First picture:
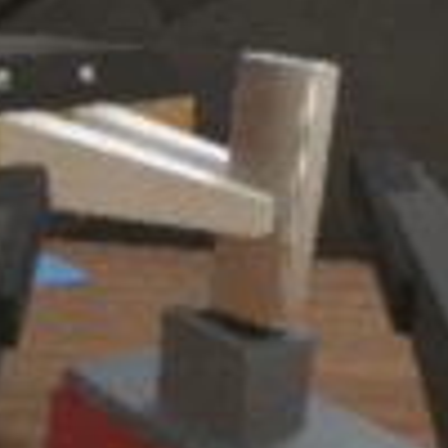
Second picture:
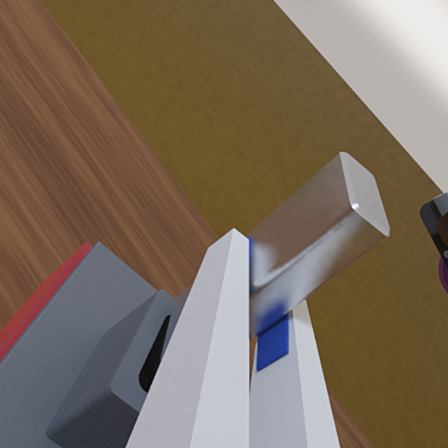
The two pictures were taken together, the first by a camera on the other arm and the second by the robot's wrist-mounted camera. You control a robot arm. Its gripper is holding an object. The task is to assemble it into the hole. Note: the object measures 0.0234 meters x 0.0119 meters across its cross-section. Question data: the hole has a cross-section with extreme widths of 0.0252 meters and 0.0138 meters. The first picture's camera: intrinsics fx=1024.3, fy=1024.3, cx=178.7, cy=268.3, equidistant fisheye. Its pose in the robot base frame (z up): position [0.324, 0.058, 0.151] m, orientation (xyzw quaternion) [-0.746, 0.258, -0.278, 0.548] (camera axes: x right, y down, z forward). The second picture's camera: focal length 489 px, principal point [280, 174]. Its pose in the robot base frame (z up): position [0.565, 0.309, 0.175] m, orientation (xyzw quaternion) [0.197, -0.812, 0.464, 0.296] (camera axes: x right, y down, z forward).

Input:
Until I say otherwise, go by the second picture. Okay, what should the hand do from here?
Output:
Swing the object's rear end 3° down in the image, pivoting on its leading end. Turn it 9° clockwise, as seen from its rear end. Move the object 2.8 mm down in the image and 4.6 mm toward the camera. Then guide it straight in.
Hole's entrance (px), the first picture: [238, 321]
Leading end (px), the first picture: [254, 317]
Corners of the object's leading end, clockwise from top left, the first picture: [209, 308], [233, 302], [299, 326], [275, 332]
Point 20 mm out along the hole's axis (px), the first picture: [244, 248]
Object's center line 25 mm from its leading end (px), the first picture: [267, 222]
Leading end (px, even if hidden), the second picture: [184, 338]
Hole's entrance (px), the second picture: [172, 359]
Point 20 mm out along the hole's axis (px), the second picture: [224, 324]
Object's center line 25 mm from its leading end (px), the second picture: [244, 289]
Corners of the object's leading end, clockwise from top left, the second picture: [176, 299], [204, 316], [193, 382], [160, 364]
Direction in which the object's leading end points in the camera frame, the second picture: [-0.68, 0.62, 0.39]
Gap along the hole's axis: 2.9 mm
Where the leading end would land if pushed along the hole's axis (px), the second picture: [177, 343]
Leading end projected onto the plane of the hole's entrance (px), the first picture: [253, 327]
